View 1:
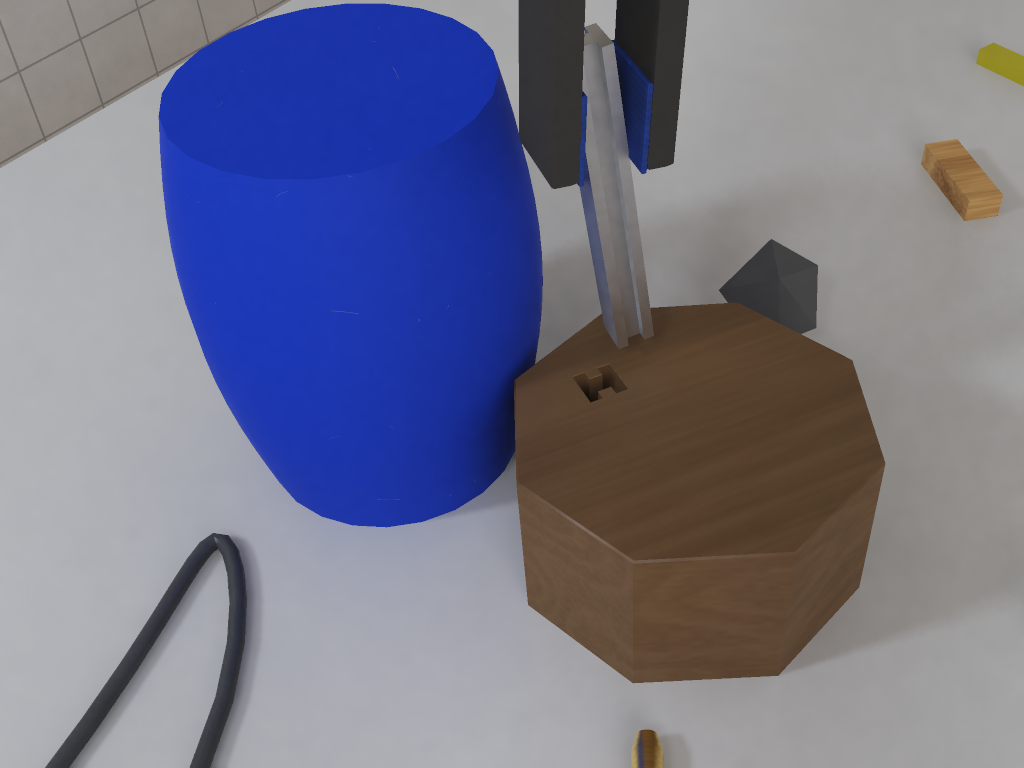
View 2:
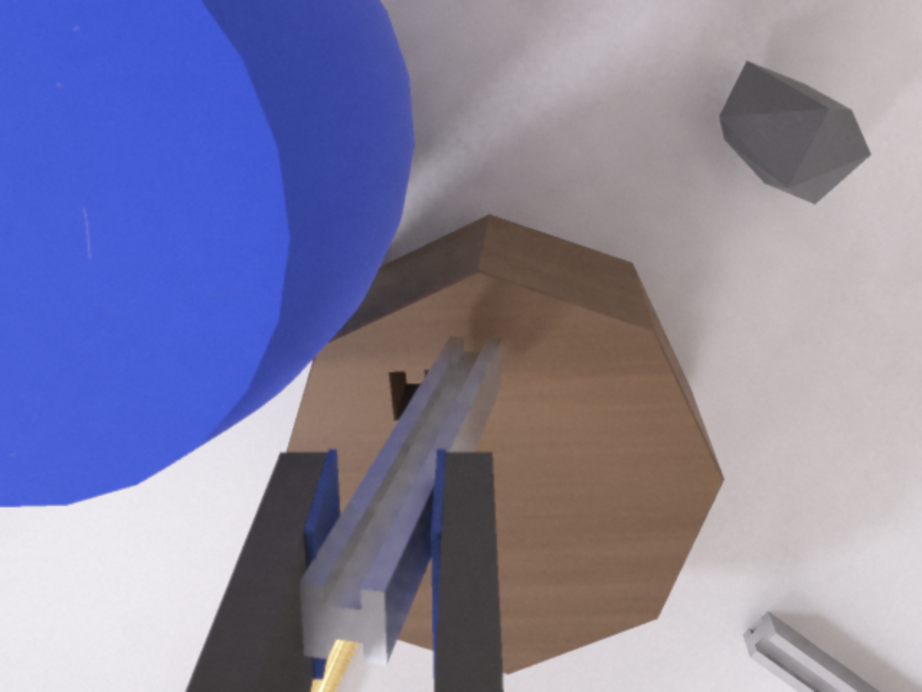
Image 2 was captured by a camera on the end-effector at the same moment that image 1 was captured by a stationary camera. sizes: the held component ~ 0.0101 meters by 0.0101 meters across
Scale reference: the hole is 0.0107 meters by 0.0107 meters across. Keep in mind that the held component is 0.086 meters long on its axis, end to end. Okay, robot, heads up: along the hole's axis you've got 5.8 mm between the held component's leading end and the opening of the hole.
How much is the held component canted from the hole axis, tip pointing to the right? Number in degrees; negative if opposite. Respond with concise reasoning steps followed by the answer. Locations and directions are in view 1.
Tip at (628, 330)
50 mm back along its center line: (604, 177)
If it were straight, that would be at (628, 170)
The difference has a component of 24.0 px to the left
At about 4.27 px/mm, that's 24.0 / 4.27 = 5.6 mm
Its back end leans asin(5.6 / 50) = 6° that way, so its tip points to the right
=> 6
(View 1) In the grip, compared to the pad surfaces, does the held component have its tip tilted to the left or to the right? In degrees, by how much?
right, 10°
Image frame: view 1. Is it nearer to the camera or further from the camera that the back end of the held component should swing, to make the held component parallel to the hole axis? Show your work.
Tip at (628, 330)
50 mm back along its center line: (604, 177)
If it were straight, that would be at (628, 170)
The difference has a component of 5.1 px nearer to the camera
At about 2.42 px/mm, that's 5.1 / 2.42 = 2.1 mm
Its back end leans asin(2.1 / 50) = 2° that way, so its tip points further from the camera
=> further
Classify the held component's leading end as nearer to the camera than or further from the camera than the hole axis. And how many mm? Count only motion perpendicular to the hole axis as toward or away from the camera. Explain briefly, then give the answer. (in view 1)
View 1: tip at (628, 330), hole at (600, 382)
View 2: tip at (475, 362), hole at (417, 395)
Let g be the gap along the axis, d the offset away from view 1's camera, and s the offset to the right in view 1
s ≈ 7.6 mm
In view 1 it looks 13.4 mm out along the axis: 0.72 g + 0.69 d - 0.01 s = 13.4
In view 2 it looks -9.2 mm out along the axis: 0.4 g - 0.91 d + 0.1 s = -9.2
Solving: g = 5.8 mm, d = 13.5 mm
=> further, 13.5 mm
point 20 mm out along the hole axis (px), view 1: (598, 324)
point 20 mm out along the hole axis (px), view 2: (405, 437)
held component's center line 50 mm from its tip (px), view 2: (416, 480)
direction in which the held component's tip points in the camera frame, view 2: [0.18, -0.34, 0.92]
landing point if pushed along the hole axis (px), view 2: (477, 352)
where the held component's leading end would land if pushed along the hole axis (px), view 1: (628, 347)
